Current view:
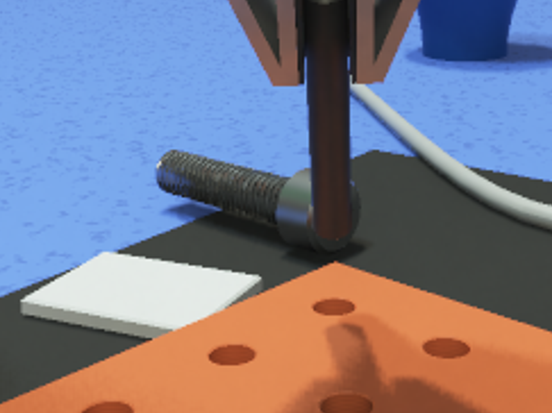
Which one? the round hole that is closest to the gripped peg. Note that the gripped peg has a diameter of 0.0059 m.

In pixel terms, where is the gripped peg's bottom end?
[332, 228]
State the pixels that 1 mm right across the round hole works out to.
6.3
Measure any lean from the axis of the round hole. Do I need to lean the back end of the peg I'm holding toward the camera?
No.
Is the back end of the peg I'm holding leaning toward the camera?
Yes.
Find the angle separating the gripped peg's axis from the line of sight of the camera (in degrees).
49°
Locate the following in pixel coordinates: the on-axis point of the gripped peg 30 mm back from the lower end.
[327, 59]
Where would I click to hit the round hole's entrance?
[334, 306]
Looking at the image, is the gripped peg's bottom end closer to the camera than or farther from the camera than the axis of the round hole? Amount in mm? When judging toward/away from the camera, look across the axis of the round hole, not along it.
closer, 5 mm
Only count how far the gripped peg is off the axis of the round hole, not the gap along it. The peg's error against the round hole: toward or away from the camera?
Toward
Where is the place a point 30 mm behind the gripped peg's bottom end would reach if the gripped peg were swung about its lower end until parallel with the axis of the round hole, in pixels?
[329, 32]
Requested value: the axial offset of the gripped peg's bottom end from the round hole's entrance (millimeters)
15 mm
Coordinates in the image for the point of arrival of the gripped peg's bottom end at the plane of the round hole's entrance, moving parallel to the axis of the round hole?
[333, 318]
